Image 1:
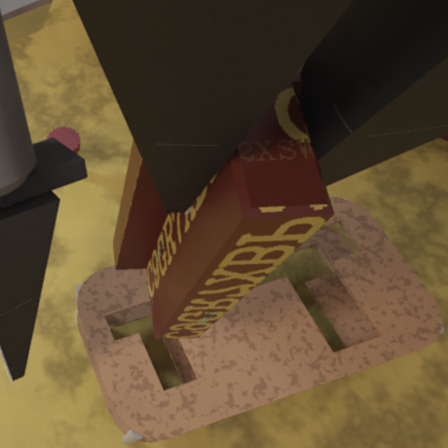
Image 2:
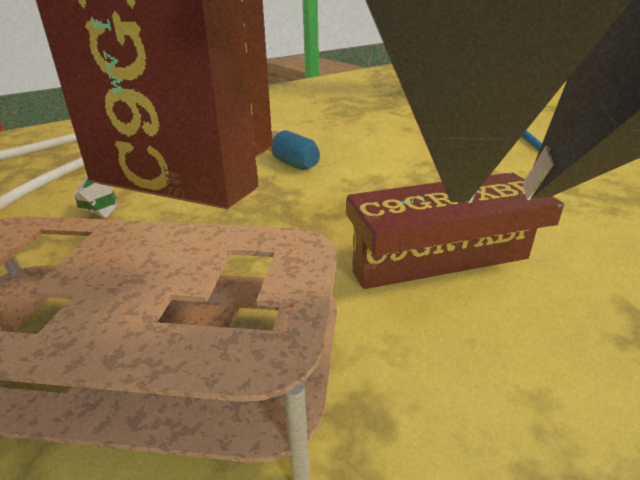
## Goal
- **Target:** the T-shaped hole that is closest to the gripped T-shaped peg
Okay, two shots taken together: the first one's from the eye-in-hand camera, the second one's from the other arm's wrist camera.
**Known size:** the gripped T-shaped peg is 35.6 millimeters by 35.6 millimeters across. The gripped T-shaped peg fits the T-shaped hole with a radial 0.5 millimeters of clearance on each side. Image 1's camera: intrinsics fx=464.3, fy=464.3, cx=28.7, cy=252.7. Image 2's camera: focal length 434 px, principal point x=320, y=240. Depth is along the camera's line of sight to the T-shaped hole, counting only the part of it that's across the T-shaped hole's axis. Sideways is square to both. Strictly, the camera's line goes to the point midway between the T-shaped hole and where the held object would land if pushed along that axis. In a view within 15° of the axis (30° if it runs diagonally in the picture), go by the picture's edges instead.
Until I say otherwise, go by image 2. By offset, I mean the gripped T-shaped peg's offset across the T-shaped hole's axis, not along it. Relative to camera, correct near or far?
Far

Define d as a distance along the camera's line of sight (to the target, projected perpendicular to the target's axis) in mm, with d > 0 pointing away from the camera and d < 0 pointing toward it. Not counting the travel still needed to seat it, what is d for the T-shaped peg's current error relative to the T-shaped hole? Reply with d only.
-8.6

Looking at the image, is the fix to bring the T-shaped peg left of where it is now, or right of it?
The fix is to bring it right.

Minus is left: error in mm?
-2.6 mm

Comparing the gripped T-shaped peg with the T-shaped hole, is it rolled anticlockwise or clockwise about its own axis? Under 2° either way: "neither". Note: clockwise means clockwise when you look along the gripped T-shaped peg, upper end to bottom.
clockwise

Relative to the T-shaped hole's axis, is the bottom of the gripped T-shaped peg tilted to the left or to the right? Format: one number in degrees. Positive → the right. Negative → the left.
-1.0

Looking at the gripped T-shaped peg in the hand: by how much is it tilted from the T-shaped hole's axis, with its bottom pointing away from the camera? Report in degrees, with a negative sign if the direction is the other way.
-1.9

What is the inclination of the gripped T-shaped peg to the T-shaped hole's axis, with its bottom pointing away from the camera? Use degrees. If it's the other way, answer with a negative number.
-1.9

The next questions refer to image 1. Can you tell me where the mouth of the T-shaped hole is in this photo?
x=161, y=342

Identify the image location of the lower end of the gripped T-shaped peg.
x=168, y=288

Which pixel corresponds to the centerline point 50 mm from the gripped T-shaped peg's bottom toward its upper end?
x=207, y=222

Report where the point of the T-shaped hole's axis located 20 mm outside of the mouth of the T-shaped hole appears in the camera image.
x=170, y=328

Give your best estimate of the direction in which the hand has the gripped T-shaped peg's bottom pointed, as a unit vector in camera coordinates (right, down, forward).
[0.08, 0.40, 0.91]

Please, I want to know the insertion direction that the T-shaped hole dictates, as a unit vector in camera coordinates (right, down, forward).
[0.09, 0.43, 0.90]

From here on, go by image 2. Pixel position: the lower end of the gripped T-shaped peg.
x=208, y=169

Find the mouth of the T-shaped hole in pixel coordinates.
x=237, y=284

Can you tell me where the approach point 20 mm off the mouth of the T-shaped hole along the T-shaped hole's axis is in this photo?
x=228, y=226

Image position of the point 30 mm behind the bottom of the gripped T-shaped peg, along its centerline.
x=187, y=25

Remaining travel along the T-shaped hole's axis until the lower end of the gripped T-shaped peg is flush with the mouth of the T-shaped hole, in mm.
40.6 mm

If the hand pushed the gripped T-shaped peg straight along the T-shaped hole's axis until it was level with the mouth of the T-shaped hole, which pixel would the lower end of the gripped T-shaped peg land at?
x=231, y=304

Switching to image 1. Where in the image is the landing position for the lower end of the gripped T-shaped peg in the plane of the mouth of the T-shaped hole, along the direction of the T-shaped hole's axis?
x=151, y=322

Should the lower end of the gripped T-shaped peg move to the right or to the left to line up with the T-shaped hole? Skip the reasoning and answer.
right
